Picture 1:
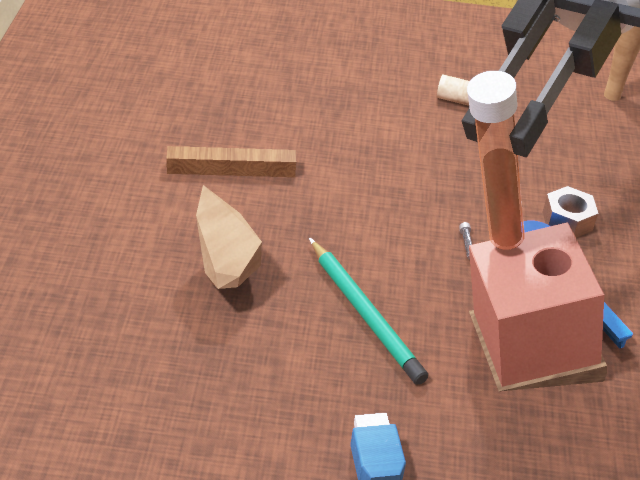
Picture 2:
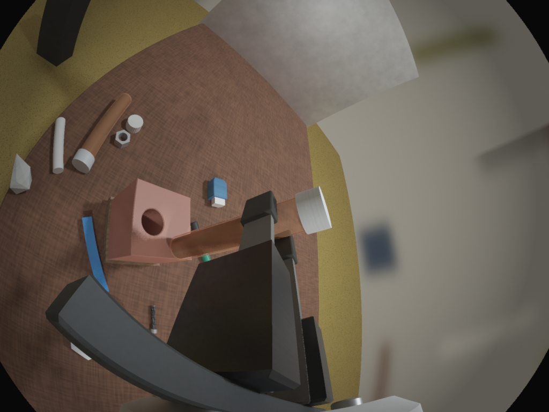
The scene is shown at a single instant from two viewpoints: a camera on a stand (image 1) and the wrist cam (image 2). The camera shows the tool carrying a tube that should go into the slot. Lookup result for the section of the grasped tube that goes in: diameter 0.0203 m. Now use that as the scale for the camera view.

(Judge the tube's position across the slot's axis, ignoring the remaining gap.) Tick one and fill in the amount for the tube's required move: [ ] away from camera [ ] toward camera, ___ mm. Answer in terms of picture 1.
Toward camera, 13 mm
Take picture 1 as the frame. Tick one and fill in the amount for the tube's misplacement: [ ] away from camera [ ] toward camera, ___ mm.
Away from camera, 13 mm
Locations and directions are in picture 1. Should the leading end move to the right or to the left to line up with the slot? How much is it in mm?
right, 25 mm
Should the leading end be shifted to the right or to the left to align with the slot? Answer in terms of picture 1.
right
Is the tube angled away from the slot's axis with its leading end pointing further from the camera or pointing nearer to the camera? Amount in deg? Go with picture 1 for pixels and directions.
further, 4°
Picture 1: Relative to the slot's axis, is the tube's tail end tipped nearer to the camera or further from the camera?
nearer
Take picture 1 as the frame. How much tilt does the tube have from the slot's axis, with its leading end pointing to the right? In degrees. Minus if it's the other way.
2
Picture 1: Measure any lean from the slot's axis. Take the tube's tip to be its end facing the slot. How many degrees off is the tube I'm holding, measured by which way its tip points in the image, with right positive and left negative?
2°
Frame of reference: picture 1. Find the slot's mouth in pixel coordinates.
(552, 261)
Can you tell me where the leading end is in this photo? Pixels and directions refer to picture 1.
(507, 237)
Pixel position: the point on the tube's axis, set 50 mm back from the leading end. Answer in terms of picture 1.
(501, 178)
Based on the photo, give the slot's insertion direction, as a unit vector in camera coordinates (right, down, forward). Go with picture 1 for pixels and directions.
[0.15, 0.70, 0.70]
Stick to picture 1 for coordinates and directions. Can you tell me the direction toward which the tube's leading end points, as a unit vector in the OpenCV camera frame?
[0.19, 0.65, 0.74]
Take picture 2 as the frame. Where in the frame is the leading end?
(177, 248)
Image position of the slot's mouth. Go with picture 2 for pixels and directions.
(153, 221)
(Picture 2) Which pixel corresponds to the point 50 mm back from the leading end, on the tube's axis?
(225, 235)
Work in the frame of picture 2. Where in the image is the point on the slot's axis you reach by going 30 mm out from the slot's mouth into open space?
(174, 213)
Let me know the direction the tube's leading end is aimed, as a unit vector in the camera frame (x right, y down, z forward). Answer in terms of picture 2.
[-0.90, 0.29, 0.32]
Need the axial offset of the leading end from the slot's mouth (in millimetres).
7 mm
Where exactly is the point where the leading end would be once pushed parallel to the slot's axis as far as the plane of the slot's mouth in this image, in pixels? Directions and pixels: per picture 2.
(173, 249)
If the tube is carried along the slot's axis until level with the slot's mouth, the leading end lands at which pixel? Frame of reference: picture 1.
(507, 245)
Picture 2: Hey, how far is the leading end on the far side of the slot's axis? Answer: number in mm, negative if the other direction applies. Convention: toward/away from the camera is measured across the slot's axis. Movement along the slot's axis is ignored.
12
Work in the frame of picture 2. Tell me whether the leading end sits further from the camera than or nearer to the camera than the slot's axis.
further
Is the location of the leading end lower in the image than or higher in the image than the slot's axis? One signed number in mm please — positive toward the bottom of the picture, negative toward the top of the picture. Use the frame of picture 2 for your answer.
26
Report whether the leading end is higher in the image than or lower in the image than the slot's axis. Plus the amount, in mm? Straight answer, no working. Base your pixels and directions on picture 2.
lower, 26 mm
